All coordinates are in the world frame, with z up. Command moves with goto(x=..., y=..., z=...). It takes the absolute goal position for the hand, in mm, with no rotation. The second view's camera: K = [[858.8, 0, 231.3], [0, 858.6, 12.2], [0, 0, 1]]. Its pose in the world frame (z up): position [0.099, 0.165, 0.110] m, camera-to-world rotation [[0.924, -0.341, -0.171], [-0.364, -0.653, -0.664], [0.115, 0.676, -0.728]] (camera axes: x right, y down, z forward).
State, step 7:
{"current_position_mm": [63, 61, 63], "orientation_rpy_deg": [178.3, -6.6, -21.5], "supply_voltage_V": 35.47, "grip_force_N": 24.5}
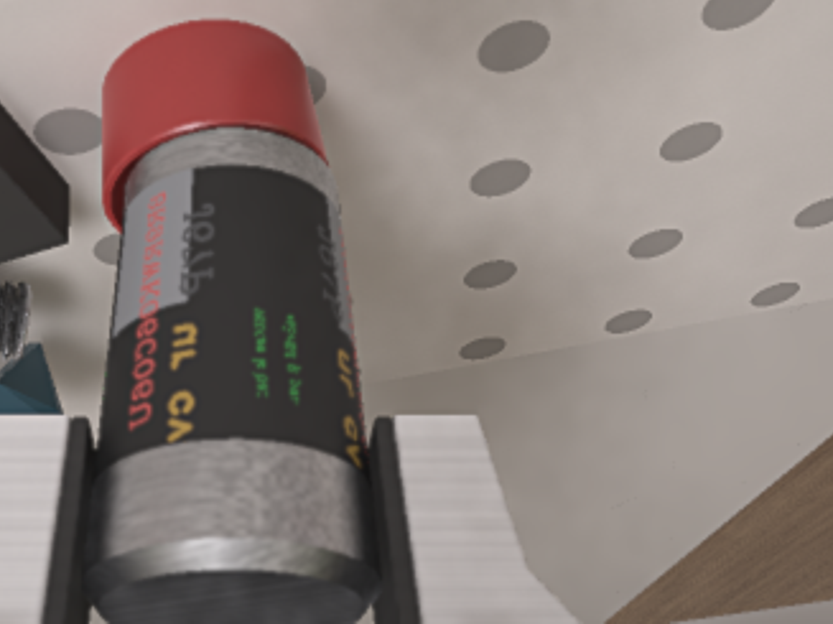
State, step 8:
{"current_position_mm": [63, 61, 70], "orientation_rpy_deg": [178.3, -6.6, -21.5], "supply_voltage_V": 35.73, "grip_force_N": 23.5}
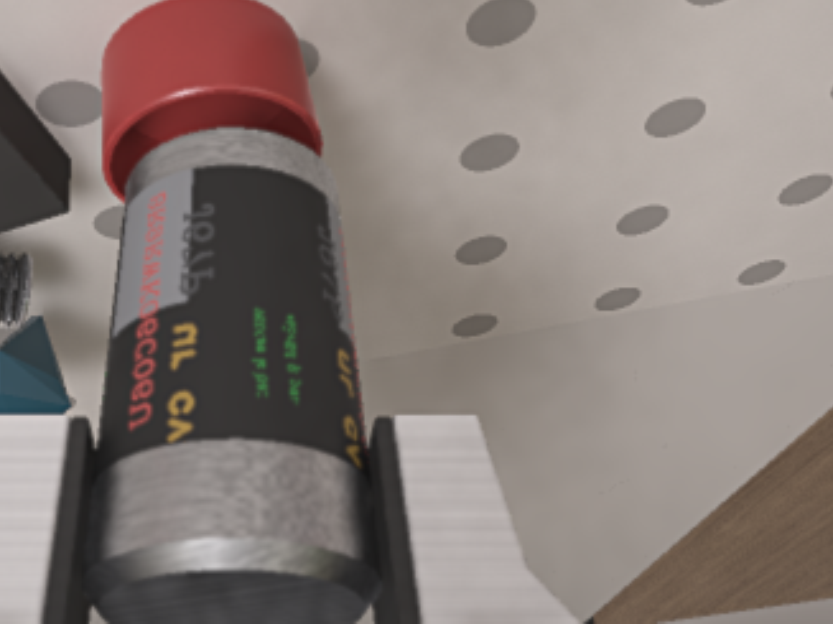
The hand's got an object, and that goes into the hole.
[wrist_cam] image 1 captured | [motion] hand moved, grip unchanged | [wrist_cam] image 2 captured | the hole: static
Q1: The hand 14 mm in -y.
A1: goto(x=63, y=47, z=70)
